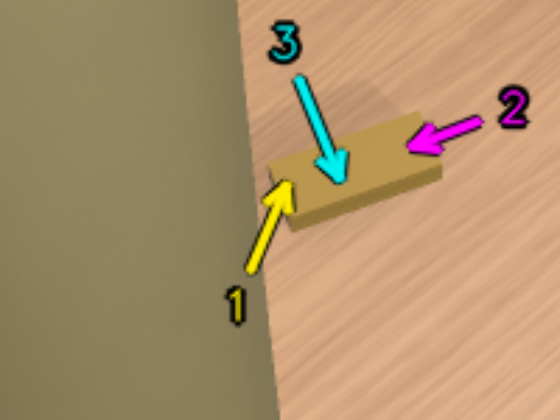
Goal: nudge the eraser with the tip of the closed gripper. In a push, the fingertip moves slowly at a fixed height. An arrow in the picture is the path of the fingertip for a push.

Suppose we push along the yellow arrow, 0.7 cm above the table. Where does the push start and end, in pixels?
From (250, 269) to (286, 185)

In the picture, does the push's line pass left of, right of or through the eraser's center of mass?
Left of it

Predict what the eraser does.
It slides, and turns clockwise by about 15° (seen from above).
